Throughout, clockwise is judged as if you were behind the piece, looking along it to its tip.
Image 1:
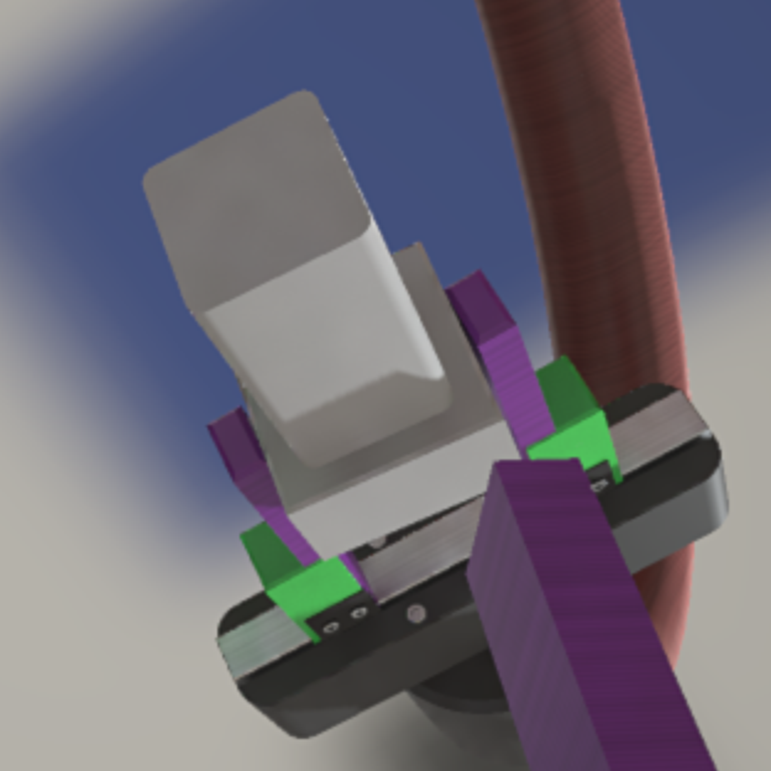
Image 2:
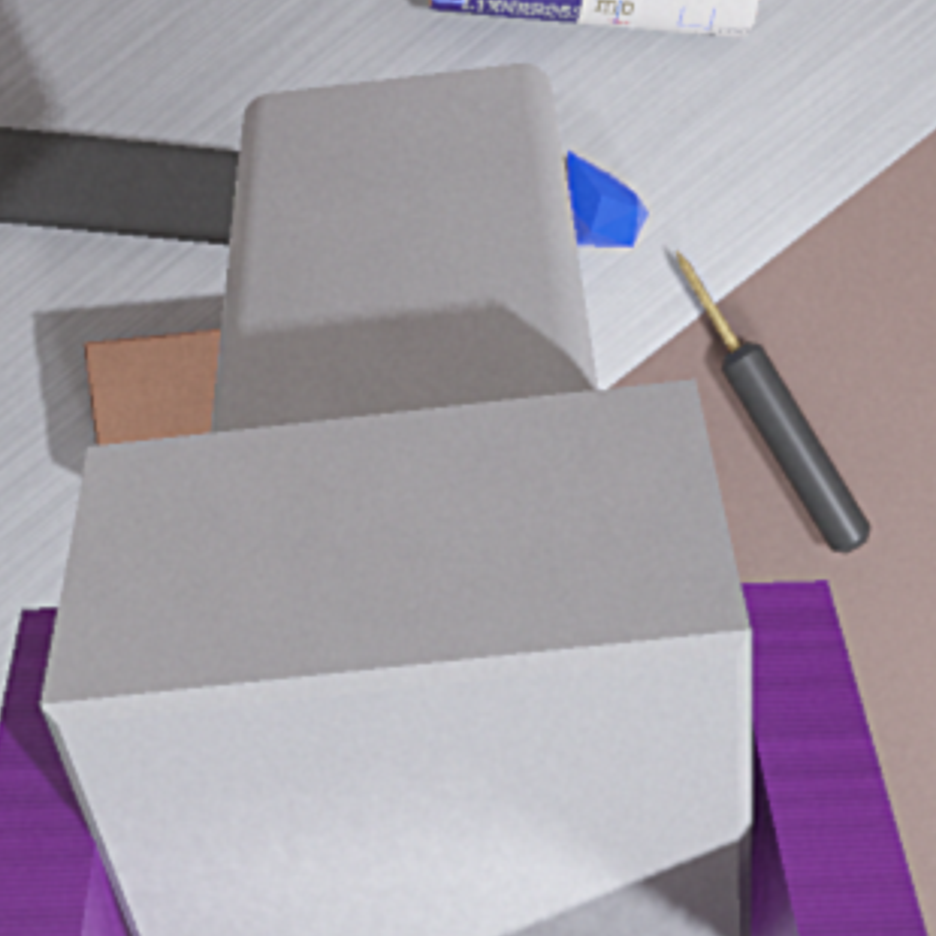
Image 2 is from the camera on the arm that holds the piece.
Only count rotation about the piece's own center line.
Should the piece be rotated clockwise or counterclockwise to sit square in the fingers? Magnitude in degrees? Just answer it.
clockwise, 5.6 deg
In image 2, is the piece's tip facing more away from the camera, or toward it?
away
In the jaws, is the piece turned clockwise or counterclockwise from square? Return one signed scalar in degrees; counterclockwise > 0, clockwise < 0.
5.6
